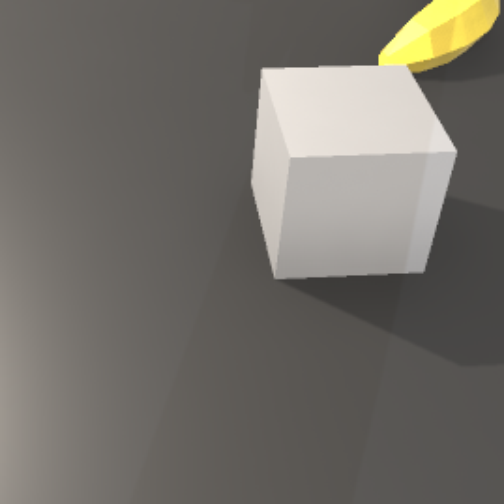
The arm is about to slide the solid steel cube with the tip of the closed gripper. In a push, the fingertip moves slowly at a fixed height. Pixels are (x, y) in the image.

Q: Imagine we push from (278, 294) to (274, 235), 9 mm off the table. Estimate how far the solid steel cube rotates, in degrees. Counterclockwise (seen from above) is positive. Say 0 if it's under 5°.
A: -24
